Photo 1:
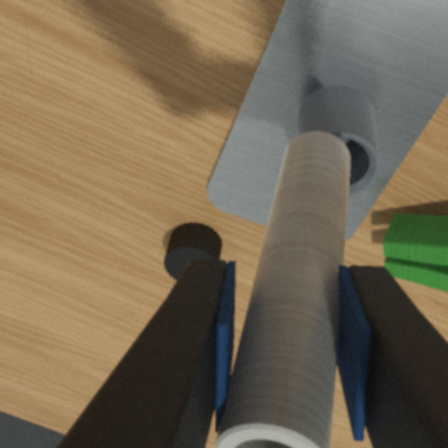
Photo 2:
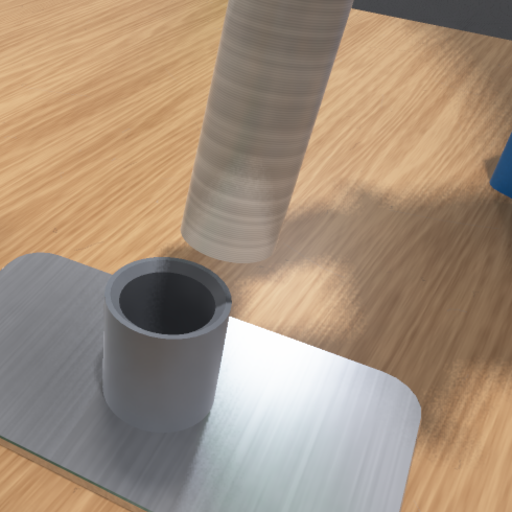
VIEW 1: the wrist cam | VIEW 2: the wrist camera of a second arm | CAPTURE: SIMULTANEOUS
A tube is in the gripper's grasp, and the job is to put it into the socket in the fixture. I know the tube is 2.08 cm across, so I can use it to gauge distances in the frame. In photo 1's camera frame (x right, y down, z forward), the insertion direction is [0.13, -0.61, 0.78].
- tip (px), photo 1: (317, 160)
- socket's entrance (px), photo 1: (337, 166)
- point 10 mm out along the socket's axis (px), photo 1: (338, 185)
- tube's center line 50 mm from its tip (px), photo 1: (300, 264)
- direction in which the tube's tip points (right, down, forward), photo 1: [0.21, -0.53, 0.82]
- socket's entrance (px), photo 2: (167, 294)
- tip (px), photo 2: (227, 236)
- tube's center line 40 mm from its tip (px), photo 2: (276, 48)
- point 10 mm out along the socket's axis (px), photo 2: (171, 258)
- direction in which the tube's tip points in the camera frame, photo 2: [-0.11, 0.81, 0.57]
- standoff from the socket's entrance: 12.1 mm
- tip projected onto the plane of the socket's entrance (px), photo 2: (220, 279)
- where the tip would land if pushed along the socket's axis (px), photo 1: (317, 138)

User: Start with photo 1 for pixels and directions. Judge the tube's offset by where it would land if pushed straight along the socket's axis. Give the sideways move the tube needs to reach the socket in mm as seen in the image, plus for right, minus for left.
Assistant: +6.5 mm

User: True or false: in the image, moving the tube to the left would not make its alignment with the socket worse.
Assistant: False

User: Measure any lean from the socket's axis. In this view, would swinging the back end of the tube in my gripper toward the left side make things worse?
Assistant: Yes

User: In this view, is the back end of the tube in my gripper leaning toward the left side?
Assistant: Yes

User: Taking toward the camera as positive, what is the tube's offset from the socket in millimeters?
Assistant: 12.0 mm

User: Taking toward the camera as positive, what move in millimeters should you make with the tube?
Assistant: -12.0 mm

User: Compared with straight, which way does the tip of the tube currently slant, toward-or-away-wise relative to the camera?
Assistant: Away from the camera

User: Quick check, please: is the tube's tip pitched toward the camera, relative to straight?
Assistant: No
